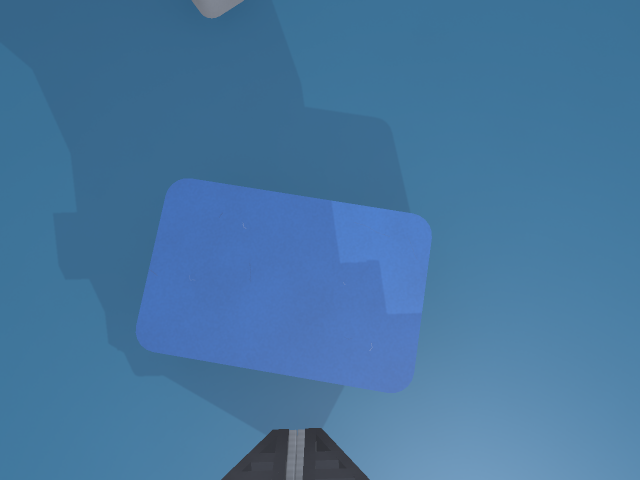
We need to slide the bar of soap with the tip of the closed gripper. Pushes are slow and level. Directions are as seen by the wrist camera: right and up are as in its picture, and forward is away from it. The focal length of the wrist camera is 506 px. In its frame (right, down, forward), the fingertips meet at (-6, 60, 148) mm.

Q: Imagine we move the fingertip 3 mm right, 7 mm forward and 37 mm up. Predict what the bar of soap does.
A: It slides, and turns counterclockwise by about 15° (seen from above).
